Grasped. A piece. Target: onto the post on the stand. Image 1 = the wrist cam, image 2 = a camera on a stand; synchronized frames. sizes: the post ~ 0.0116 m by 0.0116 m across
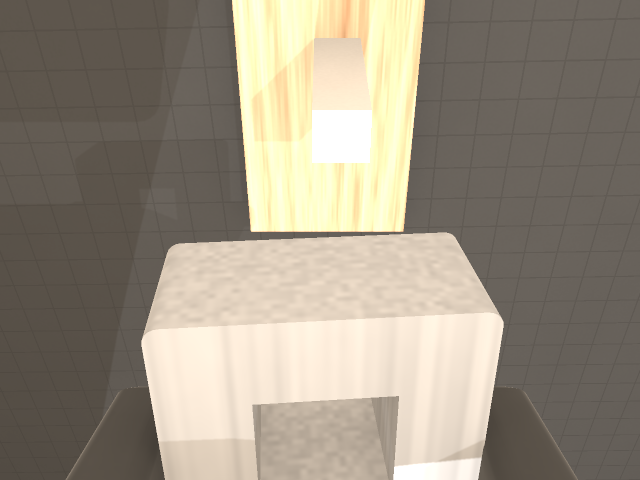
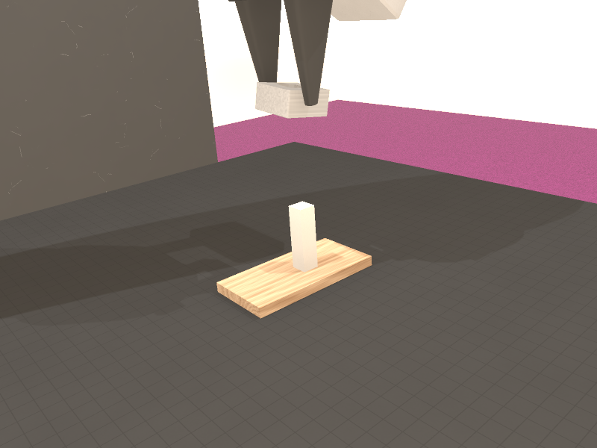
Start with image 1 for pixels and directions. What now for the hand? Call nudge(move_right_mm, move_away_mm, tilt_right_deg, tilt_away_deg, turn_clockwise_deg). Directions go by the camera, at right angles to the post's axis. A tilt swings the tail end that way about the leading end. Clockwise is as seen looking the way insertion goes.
nudge(4.6, 0.7, -5, 8, 0)
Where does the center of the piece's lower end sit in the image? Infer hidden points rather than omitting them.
(315, 353)
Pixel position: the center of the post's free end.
(341, 137)
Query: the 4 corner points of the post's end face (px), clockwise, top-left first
(312, 110), (372, 110), (369, 163), (312, 163)
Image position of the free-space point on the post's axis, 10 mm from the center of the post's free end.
(342, 161)
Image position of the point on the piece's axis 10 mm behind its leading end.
(321, 412)
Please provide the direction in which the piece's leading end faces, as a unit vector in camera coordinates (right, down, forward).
[-0.08, -0.46, 0.88]
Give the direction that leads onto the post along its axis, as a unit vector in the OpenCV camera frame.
[0.00, -0.58, 0.81]
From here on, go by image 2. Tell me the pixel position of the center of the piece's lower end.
(290, 112)
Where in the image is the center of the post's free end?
(301, 205)
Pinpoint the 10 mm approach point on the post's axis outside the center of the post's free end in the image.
(300, 190)
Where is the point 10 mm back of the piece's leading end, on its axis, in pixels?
(292, 95)
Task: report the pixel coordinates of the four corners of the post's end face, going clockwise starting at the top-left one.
(288, 206), (302, 201), (314, 205), (300, 210)
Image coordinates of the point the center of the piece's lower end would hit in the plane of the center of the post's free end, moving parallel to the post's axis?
(297, 203)
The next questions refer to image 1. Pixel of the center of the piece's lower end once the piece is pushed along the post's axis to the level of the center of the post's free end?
(317, 135)
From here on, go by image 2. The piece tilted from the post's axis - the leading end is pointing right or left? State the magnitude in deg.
9° left
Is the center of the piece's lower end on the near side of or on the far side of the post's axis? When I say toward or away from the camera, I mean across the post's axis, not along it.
far side
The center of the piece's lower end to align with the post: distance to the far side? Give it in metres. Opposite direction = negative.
-0.0040
